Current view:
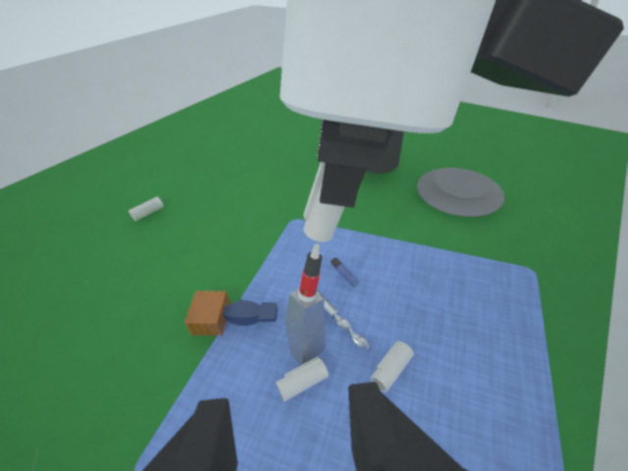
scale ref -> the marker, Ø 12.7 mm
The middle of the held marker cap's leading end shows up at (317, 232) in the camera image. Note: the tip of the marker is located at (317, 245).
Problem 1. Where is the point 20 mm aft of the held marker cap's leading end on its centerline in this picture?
(328, 204)

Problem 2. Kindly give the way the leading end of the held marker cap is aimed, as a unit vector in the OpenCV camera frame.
[-0.28, 0.75, 0.60]

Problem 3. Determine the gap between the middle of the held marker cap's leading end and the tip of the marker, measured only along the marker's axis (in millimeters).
30.5 mm

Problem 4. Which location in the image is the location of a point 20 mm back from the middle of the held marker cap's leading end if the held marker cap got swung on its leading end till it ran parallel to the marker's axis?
(323, 202)

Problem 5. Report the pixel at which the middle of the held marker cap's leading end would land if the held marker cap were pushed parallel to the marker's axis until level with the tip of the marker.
(310, 272)

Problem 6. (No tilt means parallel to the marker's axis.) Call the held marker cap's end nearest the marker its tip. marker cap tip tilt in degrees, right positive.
-8

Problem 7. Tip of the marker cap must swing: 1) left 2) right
2

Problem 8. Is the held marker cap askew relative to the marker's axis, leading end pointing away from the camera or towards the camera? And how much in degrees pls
away, 4°

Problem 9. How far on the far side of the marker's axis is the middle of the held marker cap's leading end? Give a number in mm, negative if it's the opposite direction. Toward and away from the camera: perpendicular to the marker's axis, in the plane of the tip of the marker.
-32.1

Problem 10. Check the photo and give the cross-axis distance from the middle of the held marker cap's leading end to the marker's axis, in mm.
32.1 mm
